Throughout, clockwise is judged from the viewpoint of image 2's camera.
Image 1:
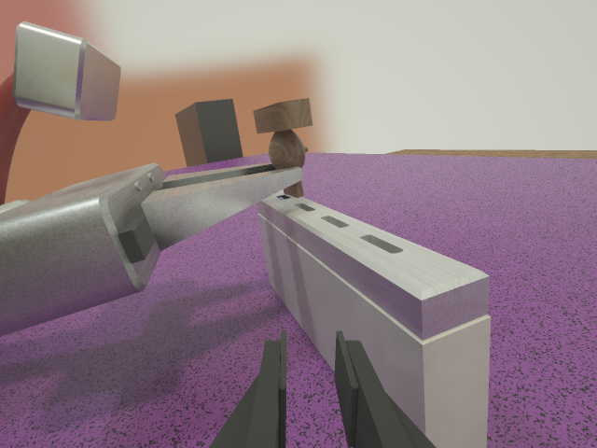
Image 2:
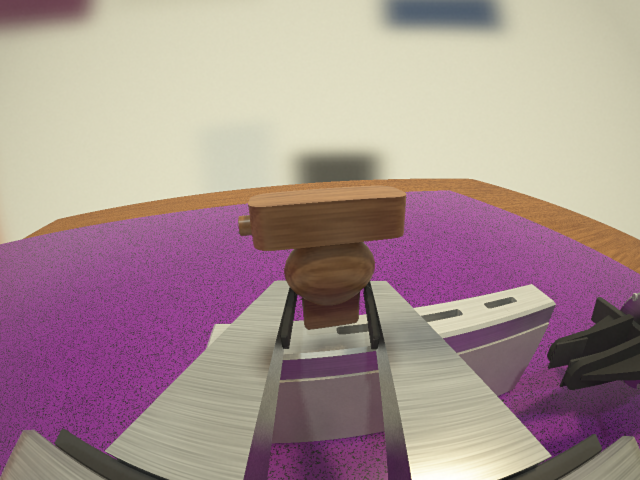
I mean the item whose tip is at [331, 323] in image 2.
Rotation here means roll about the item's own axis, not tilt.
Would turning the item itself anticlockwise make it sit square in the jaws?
No
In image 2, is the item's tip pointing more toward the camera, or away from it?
Away
